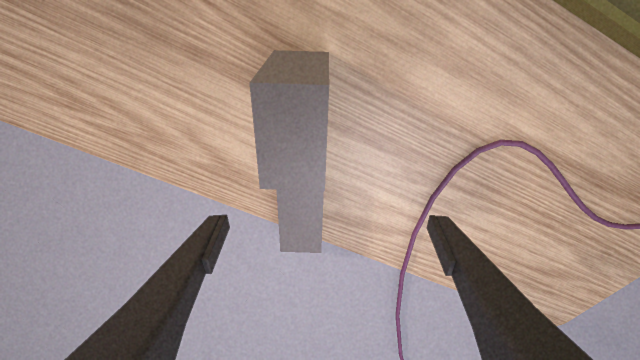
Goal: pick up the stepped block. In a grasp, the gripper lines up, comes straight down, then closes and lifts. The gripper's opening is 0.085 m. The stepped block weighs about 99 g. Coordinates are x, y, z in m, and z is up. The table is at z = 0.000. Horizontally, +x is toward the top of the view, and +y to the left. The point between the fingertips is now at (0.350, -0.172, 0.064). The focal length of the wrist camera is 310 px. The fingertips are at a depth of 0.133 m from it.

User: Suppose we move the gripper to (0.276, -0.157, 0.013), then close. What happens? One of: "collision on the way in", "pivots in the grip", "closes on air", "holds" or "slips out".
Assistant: closes on air

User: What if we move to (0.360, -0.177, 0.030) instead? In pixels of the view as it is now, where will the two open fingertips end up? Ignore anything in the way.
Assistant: (254, 162) and (424, 162)

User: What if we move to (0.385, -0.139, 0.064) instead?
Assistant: (126, 149) and (354, 148)

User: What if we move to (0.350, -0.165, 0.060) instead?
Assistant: (216, 214) and (409, 215)

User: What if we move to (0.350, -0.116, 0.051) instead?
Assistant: (118, 200) and (298, 201)
